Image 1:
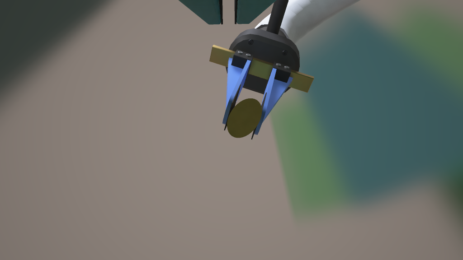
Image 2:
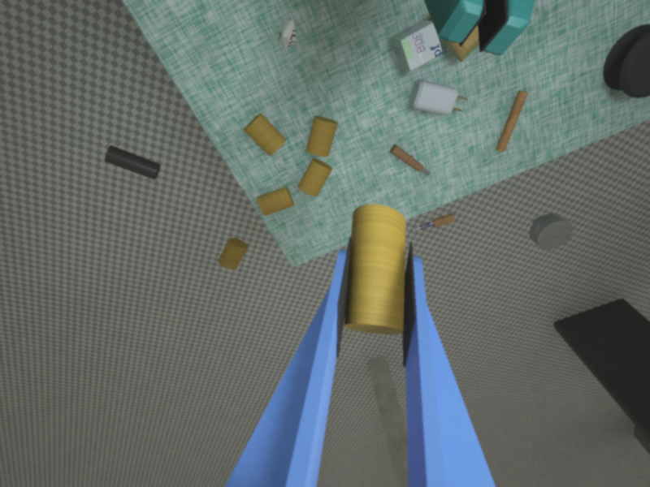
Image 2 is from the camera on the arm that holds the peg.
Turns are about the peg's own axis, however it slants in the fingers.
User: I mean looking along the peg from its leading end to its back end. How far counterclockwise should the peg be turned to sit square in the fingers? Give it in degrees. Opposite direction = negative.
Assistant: +17

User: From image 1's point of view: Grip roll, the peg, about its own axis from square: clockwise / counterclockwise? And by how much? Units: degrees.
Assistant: 17 degrees clockwise

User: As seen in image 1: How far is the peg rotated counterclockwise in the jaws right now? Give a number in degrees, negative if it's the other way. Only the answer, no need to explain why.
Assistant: -17

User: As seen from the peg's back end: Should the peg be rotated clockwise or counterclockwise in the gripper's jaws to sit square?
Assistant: clockwise

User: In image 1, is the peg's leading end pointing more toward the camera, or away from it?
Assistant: toward

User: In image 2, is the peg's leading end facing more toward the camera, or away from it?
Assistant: away
